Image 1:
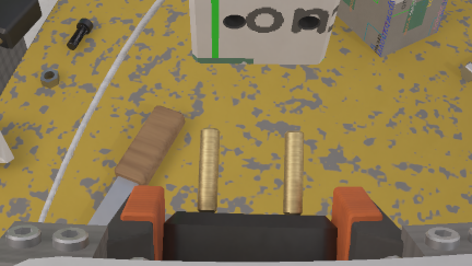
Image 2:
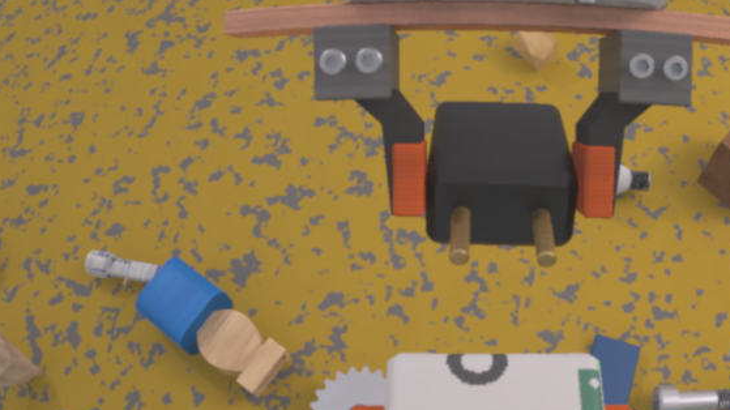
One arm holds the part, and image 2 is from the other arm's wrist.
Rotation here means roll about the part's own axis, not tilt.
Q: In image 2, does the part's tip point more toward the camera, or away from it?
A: toward
